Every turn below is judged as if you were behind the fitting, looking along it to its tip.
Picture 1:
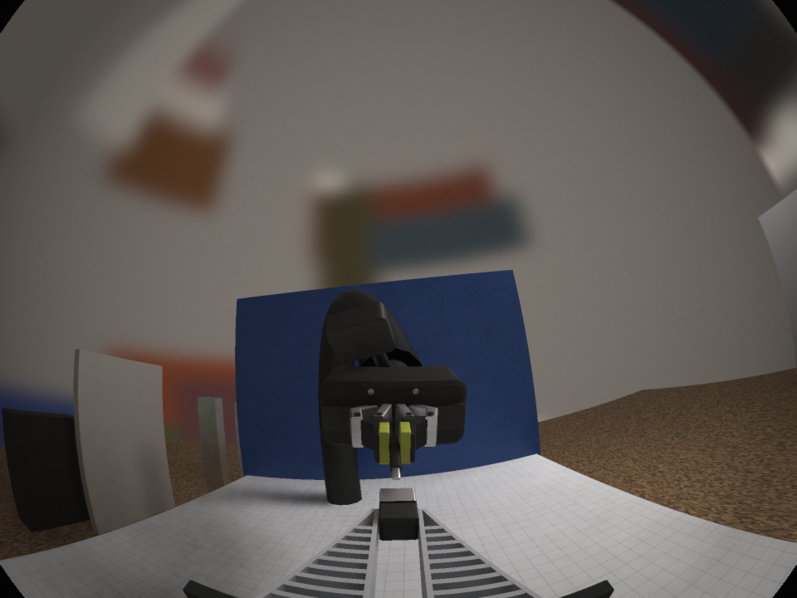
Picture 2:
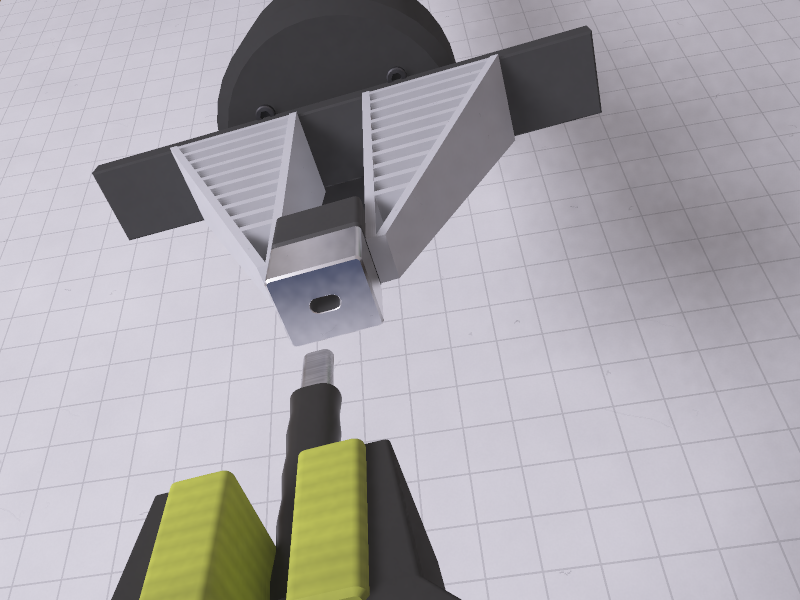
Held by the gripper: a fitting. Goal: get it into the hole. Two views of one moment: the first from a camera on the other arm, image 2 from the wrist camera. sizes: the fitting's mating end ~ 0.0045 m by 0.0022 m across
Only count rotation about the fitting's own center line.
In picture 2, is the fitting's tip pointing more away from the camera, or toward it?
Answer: away
